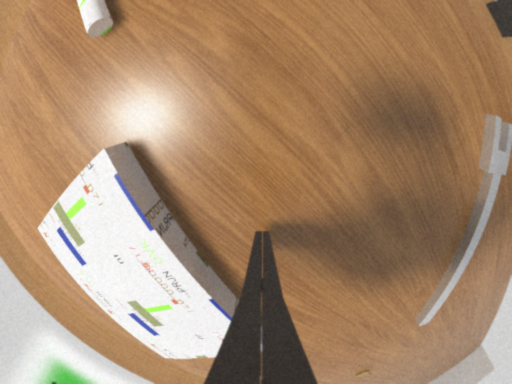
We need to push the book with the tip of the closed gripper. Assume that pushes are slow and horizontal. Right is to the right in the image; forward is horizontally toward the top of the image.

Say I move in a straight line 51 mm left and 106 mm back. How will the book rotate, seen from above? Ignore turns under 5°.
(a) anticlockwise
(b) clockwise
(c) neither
b

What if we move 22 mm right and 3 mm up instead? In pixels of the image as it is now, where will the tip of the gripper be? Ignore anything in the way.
(303, 245)
